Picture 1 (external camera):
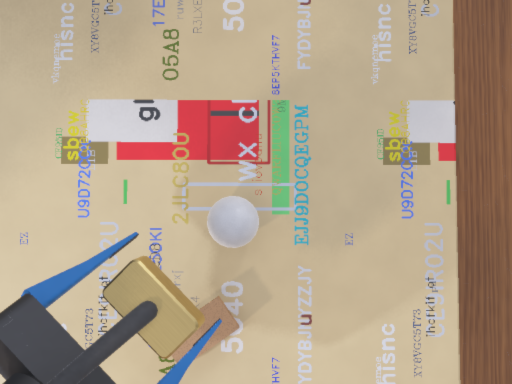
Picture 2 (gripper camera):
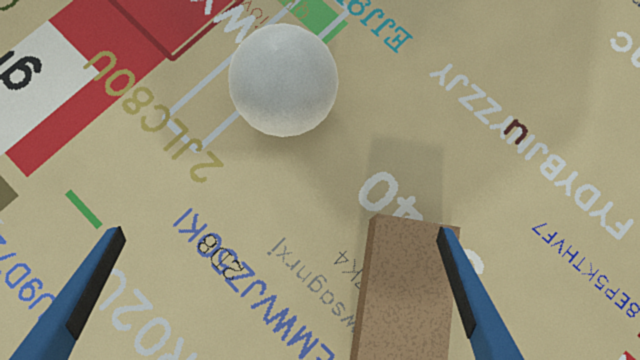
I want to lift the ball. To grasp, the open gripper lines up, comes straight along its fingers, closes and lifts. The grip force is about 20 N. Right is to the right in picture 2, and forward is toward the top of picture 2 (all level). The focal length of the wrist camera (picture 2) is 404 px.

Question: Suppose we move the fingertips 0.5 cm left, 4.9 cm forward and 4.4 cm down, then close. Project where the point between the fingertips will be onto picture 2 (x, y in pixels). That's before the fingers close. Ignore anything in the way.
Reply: [280, 133]

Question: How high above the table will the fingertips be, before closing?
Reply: 1.5 cm

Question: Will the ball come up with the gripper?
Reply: No.

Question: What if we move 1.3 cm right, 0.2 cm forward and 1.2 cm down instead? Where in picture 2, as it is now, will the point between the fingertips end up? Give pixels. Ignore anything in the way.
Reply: [319, 228]

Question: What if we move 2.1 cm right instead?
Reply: [345, 233]

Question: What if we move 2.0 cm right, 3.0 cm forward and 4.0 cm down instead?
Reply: [335, 170]

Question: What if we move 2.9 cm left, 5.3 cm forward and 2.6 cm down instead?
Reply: [218, 110]
